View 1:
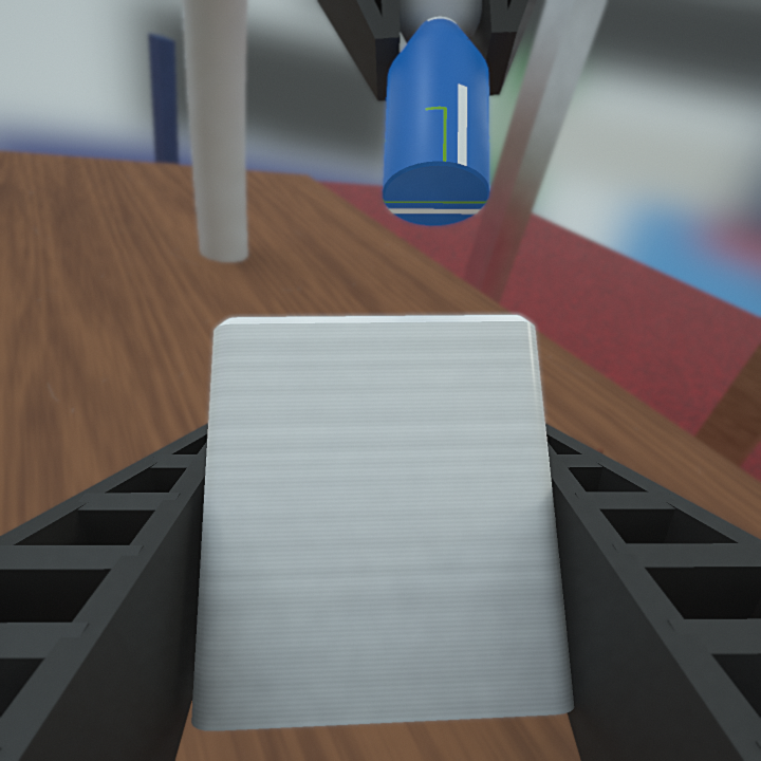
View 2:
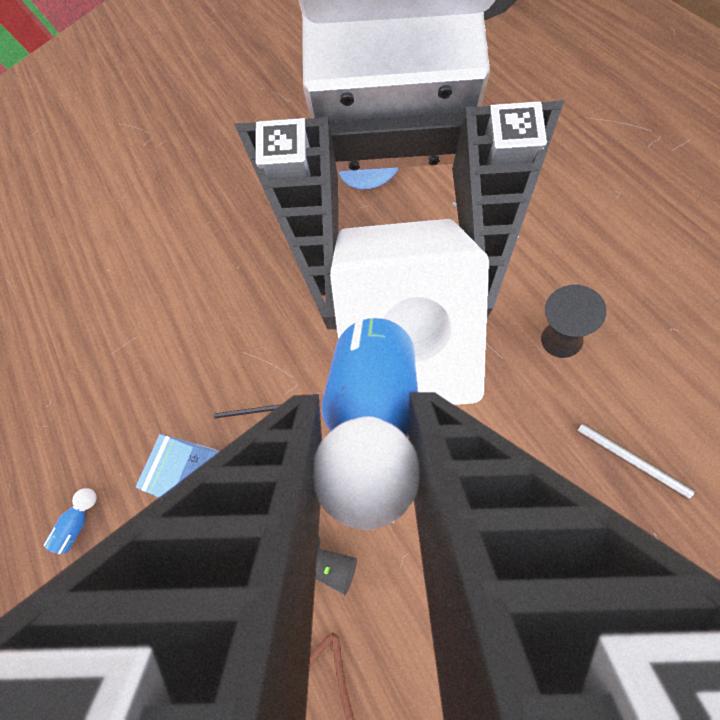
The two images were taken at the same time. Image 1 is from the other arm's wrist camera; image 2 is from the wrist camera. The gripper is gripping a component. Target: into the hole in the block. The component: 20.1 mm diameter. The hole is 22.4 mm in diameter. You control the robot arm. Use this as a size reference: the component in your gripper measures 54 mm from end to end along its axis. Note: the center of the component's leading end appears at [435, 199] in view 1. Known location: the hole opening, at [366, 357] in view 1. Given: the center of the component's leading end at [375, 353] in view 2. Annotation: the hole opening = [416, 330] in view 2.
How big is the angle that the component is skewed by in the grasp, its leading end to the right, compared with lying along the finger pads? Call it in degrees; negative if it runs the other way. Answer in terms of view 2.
4
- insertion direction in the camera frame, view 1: [0.03, 0.97, -0.23]
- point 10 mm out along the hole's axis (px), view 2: [419, 344]
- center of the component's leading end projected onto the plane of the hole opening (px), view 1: [443, 345]
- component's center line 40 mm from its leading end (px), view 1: [438, 26]
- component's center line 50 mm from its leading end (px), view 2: [364, 494]
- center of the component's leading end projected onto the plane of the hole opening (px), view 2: [371, 312]
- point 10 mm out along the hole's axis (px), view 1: [365, 307]
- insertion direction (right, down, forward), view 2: [0.00, -0.46, 0.89]
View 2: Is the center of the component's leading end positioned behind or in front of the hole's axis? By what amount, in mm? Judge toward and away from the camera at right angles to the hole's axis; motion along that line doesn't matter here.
in front, 8.9 mm
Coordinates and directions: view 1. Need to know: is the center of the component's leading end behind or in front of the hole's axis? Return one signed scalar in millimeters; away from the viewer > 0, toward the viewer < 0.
-6.1
